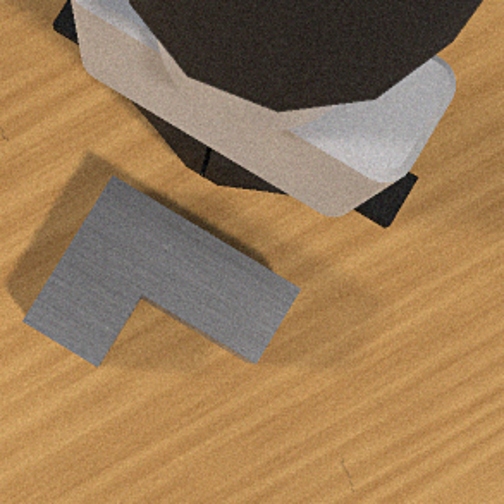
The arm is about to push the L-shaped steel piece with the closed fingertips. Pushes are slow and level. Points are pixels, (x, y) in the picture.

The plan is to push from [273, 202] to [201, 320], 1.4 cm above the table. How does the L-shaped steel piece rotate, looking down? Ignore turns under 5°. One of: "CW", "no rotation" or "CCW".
CW

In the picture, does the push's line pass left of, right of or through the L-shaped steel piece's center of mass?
Right of it

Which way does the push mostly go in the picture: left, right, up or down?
down
